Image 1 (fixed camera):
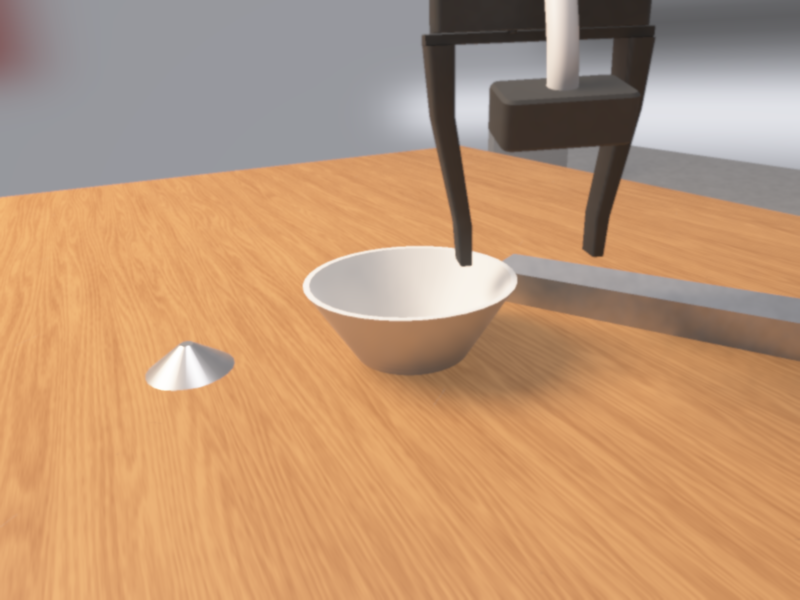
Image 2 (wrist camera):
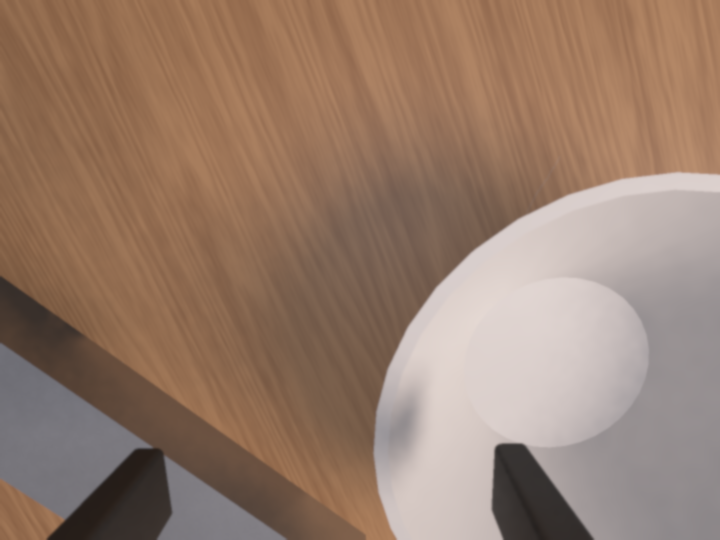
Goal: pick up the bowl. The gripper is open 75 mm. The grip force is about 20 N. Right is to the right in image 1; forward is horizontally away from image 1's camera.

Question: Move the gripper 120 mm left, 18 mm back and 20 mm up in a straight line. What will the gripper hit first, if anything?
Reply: Nothing
